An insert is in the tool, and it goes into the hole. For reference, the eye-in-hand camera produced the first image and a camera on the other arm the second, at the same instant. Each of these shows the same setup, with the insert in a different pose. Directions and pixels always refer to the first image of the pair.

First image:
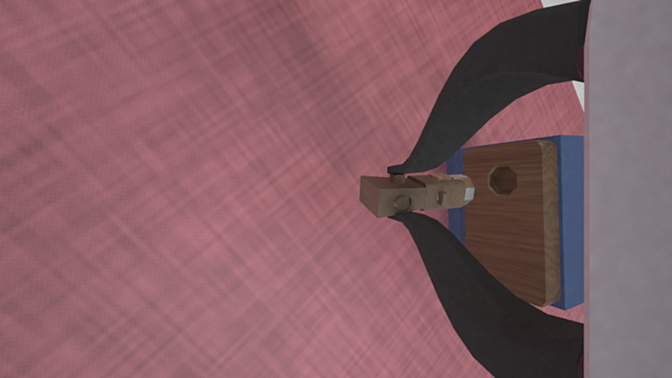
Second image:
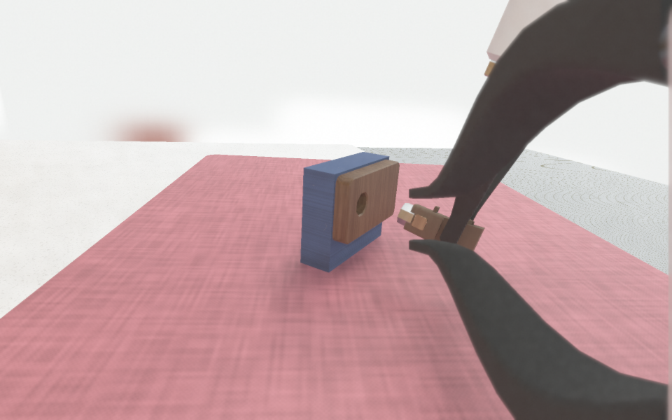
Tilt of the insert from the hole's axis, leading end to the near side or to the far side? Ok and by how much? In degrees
12 degrees to the near side
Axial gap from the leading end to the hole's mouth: 27.6 mm

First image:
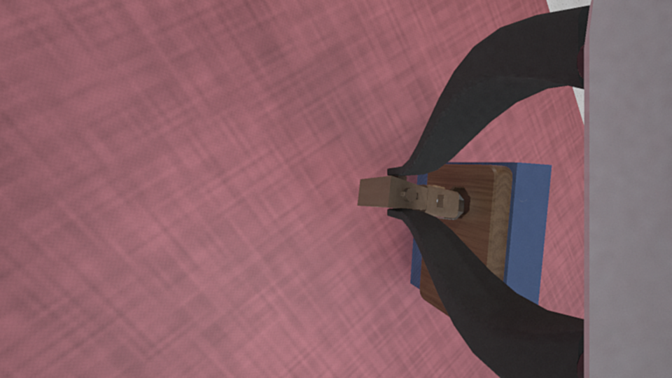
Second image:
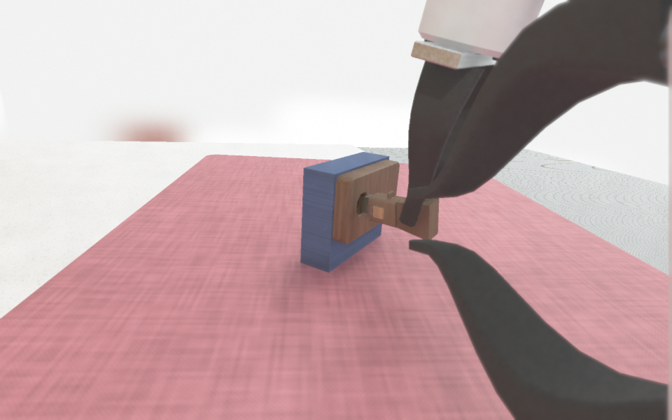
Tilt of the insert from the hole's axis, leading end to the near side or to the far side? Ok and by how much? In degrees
5 degrees to the far side
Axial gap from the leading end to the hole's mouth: 2.1 mm

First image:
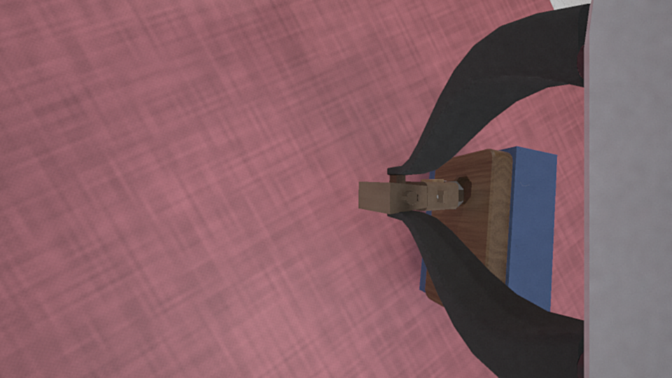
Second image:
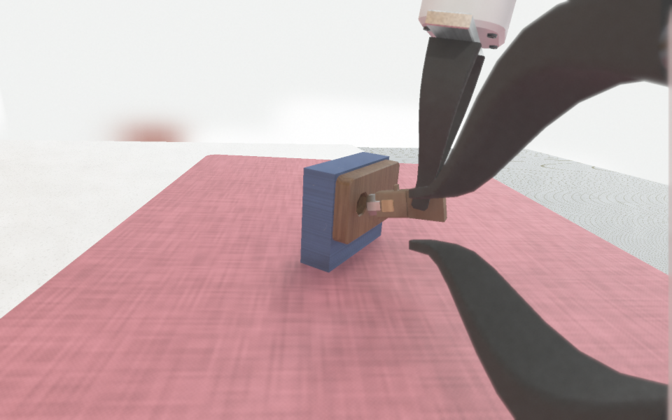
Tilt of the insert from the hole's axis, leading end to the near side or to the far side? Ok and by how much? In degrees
14 degrees to the far side
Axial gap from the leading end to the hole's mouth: 4.2 mm

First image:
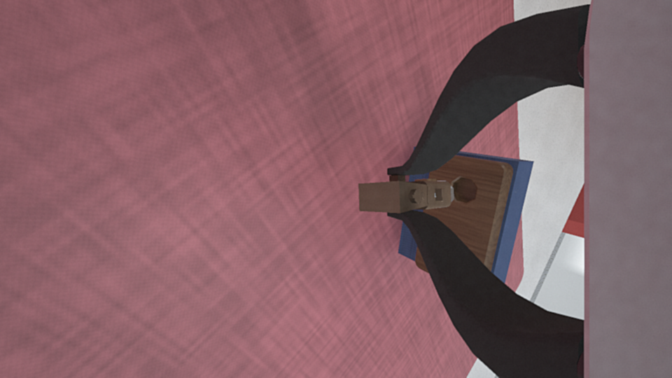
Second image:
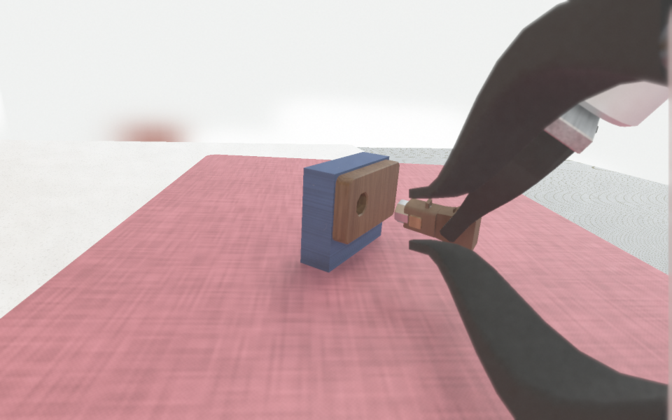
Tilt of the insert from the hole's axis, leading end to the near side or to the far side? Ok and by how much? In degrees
1 degree to the near side
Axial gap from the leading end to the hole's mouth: 26.6 mm
